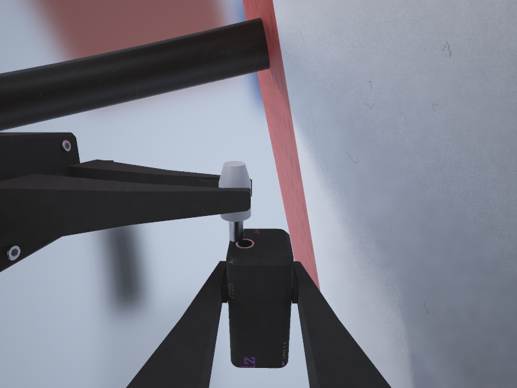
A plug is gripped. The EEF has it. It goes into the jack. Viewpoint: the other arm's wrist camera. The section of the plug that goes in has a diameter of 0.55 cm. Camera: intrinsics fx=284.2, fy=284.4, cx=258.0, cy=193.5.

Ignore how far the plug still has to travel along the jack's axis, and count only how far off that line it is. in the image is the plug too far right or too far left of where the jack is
too far left

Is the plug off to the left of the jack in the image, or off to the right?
It's off to the left.
